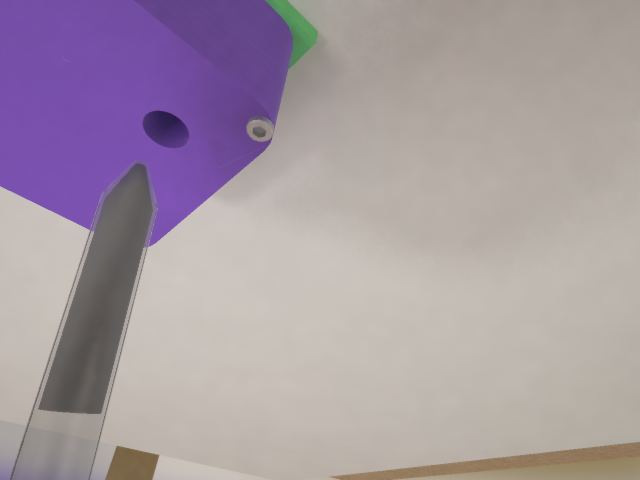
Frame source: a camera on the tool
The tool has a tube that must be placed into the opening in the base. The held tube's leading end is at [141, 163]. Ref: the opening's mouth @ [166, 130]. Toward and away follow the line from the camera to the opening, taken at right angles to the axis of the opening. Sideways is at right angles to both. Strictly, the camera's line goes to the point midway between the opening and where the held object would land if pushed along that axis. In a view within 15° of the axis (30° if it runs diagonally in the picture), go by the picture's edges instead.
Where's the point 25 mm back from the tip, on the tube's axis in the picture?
[111, 269]
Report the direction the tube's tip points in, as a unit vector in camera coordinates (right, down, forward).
[0.04, -0.90, 0.44]
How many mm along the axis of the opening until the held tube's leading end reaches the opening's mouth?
20 mm
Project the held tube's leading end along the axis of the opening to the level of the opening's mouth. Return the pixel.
[167, 110]
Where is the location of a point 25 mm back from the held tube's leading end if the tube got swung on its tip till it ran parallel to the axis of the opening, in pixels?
[94, 255]
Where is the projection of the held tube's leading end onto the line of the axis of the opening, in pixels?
[140, 183]
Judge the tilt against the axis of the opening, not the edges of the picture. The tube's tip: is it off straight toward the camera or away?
Toward, by 9°.
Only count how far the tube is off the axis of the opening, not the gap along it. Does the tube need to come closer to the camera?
No.
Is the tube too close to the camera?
Yes.
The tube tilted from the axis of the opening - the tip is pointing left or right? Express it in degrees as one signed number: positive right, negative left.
-8
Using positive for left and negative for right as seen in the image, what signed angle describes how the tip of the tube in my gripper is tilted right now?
8°
